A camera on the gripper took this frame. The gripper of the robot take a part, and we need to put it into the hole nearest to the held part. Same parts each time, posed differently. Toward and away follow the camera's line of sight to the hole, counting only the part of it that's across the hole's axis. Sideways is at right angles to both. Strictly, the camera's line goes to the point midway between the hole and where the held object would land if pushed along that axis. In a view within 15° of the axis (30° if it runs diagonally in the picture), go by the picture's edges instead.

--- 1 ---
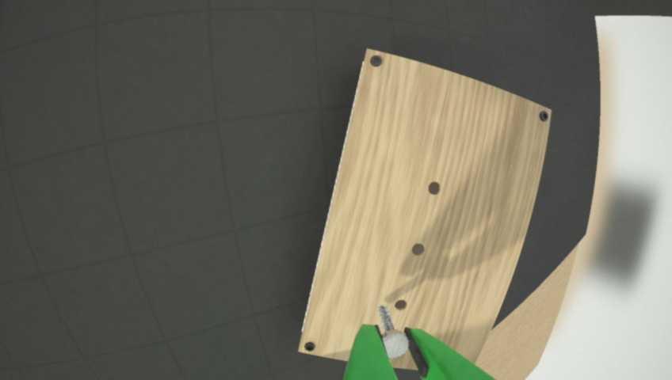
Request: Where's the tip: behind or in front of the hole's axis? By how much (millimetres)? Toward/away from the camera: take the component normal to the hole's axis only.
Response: In front, 4 mm
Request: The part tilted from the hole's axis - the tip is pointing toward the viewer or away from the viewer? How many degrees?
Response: Away, 2.4°
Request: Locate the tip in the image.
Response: (382, 309)
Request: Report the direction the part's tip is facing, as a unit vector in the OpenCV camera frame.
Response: [0.01, -0.06, 1.00]
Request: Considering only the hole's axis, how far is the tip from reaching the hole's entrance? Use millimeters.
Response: 6 mm

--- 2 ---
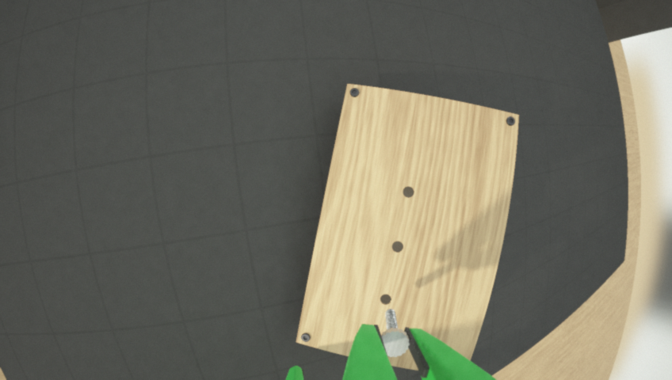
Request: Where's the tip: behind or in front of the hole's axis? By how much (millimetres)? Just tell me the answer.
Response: Behind, 1 mm
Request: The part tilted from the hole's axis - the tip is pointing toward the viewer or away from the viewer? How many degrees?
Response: Toward, 2.9°
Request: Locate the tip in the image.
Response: (390, 313)
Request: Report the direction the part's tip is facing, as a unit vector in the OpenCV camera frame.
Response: [0.12, 0.02, 0.99]
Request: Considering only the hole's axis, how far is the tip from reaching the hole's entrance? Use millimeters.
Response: 22 mm

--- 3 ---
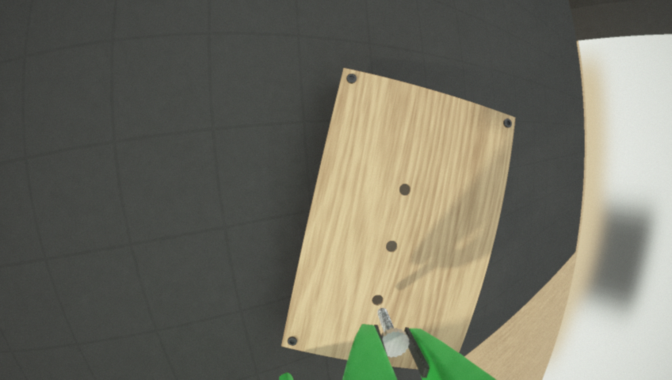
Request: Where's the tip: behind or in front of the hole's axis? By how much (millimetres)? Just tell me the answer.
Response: 0 mm
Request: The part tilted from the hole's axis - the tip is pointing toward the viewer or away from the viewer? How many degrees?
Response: 0.0°
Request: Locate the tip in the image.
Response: (382, 311)
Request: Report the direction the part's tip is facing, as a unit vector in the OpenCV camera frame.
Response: [0.00, 0.00, 1.00]
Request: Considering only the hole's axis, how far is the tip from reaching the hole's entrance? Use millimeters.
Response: 17 mm

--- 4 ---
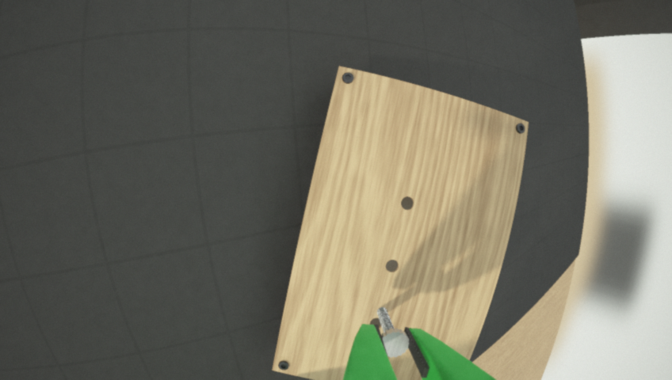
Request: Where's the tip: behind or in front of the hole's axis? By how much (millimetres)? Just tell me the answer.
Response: In front, 6 mm
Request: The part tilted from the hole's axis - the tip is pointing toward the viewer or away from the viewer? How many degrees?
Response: Toward, 0.5°
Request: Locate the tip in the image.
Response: (381, 311)
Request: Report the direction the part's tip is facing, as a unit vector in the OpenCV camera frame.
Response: [-0.01, -0.01, 1.00]
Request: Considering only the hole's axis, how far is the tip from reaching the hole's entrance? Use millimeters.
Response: 0 mm

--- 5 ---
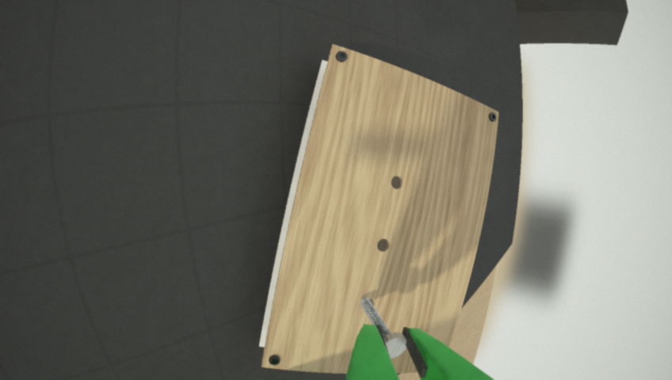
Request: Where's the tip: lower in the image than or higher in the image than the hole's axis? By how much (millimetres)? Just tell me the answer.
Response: Higher, 3 mm
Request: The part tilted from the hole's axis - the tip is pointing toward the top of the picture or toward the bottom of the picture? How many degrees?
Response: Up, 13.5°
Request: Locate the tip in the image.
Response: (364, 301)
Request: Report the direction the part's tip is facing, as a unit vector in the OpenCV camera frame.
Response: [-0.26, -0.25, 0.93]
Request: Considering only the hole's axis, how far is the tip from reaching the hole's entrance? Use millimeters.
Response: 2 mm

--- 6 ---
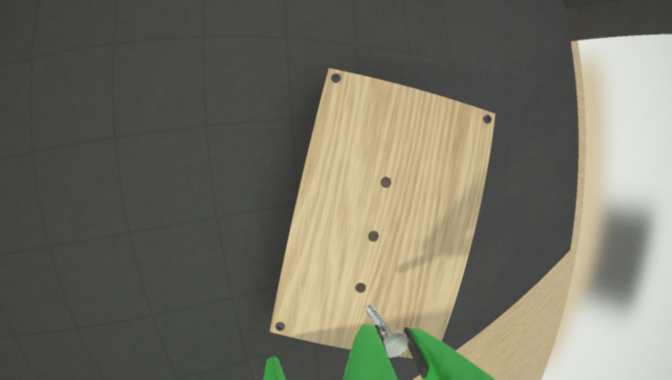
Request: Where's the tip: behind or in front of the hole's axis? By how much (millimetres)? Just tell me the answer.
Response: Behind, 2 mm
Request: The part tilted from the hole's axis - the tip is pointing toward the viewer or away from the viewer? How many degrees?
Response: Toward, 7.2°
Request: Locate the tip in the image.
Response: (369, 308)
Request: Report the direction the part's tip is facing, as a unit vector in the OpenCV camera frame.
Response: [-0.19, -0.08, 0.98]
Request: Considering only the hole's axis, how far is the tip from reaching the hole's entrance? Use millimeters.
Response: 28 mm

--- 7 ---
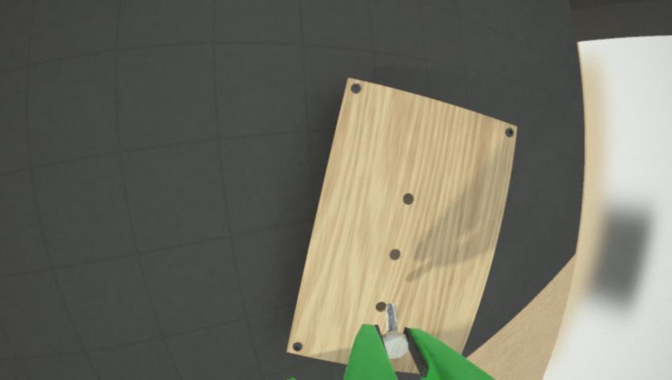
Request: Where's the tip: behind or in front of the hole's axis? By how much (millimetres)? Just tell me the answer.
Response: In front, 6 mm
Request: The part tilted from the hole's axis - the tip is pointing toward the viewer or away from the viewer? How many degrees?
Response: Toward, 2.9°
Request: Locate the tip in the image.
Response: (390, 307)
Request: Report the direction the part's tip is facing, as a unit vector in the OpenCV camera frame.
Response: [0.13, -0.11, 0.99]
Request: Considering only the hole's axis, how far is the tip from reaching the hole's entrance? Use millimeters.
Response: 20 mm

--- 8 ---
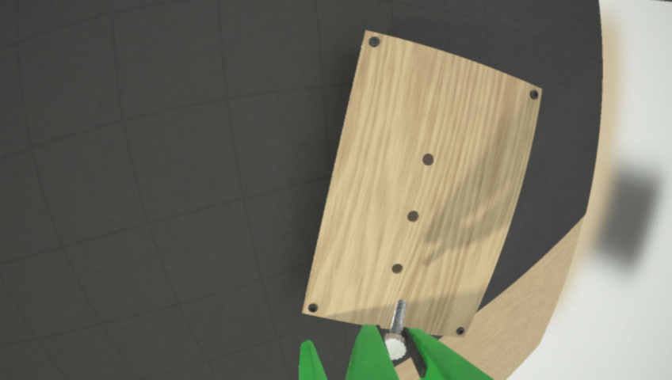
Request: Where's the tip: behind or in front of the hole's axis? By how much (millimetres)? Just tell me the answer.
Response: Behind, 6 mm
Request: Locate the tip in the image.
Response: (401, 303)
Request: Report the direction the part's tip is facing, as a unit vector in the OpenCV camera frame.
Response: [0.30, -0.22, 0.93]
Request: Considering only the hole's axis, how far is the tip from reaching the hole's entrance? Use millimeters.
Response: 25 mm
